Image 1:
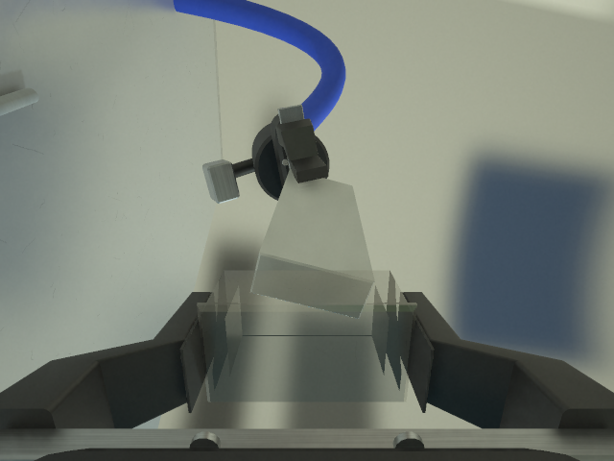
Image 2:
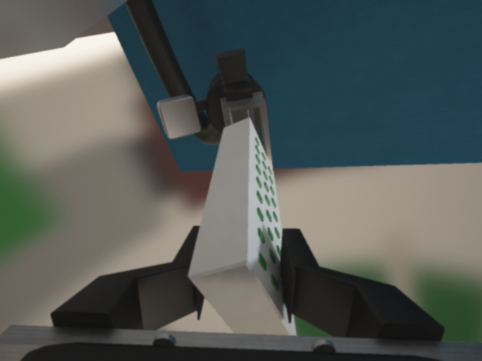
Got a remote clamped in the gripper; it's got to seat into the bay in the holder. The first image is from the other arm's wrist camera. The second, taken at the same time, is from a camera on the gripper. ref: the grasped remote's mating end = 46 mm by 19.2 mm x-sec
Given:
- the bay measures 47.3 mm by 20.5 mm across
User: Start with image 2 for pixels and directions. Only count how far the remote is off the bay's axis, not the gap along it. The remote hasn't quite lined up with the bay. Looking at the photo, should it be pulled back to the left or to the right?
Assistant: It should be pulled back to the right.
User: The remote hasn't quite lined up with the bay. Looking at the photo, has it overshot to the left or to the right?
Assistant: It has overshot to the left.
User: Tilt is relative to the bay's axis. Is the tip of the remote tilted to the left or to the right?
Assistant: The tip is tilted to the right.
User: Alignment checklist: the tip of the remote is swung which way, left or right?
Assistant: right
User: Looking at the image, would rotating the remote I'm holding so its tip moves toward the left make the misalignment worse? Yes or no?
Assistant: No
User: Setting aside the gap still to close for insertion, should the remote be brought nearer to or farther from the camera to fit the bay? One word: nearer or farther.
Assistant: nearer
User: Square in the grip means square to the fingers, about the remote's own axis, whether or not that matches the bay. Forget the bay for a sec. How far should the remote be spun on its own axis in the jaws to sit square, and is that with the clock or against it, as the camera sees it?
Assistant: 24.2 degrees with the clock
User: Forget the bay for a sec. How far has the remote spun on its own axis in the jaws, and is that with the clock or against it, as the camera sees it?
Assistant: 24.2 degrees against the clock
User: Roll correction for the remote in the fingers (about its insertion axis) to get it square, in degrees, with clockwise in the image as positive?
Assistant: 24.2°
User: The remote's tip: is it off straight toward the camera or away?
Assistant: Toward, by 1.8°.
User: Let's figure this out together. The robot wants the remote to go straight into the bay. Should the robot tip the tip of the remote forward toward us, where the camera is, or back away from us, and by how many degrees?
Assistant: Back away from us, 1.8 degrees.
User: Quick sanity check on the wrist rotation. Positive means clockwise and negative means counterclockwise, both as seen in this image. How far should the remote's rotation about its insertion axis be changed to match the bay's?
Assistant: 15.0°
